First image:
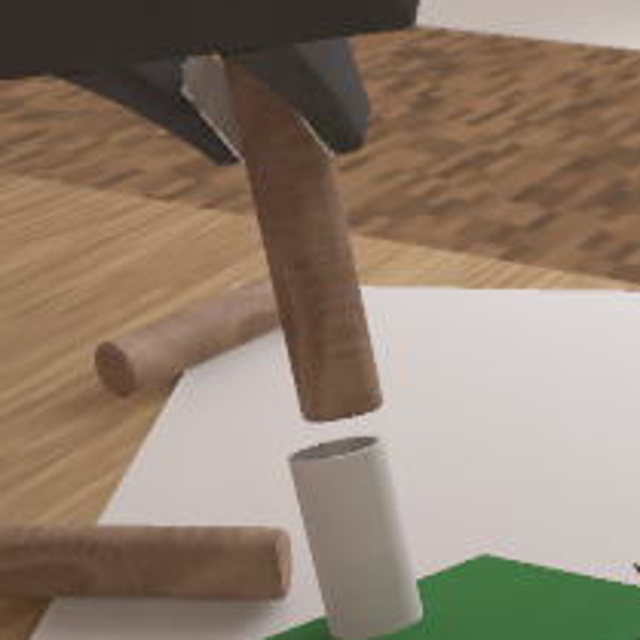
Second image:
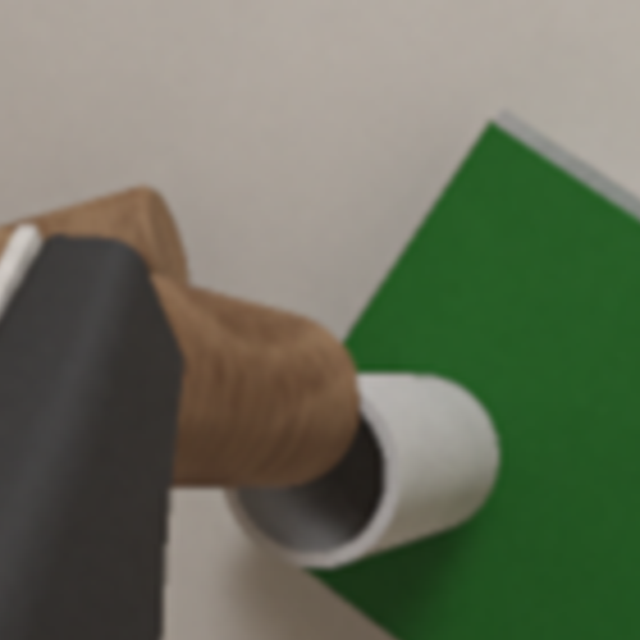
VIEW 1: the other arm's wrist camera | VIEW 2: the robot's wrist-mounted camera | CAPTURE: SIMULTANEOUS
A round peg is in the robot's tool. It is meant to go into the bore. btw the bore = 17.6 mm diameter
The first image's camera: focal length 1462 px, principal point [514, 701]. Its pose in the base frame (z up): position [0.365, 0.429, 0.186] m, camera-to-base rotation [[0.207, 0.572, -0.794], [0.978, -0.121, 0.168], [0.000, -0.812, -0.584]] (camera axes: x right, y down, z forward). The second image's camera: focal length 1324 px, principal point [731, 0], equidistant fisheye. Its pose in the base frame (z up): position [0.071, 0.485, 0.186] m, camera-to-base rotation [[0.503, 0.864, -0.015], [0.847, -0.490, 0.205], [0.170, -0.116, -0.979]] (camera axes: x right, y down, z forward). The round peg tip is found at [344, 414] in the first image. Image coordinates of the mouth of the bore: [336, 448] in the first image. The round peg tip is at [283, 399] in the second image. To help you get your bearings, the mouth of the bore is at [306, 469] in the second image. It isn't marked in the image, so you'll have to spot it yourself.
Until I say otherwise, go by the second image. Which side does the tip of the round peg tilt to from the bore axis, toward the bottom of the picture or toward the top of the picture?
Down
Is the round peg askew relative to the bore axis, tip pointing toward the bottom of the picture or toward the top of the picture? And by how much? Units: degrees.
Down, 3°
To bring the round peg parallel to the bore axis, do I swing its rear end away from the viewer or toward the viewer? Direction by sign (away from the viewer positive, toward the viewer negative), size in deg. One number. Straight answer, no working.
0
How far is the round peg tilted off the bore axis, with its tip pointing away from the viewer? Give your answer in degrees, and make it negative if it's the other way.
0
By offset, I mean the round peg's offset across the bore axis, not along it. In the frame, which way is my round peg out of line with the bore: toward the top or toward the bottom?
top
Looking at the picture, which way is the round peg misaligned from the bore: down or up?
Up
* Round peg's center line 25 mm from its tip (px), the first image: [317, 292]
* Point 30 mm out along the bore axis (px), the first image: [301, 300]
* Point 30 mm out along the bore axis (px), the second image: [166, 486]
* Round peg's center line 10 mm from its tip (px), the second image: [239, 394]
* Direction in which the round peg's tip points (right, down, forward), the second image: [0.09, 0.32, 0.94]
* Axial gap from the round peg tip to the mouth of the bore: 5.3 mm
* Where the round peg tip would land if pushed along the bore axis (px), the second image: [304, 399]
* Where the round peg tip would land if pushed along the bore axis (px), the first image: [349, 439]
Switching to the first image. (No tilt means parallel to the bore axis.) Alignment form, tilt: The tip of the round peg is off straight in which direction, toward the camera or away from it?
The tip is off straight by 2° toward the camera.
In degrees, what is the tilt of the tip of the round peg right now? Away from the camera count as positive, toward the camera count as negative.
-2°
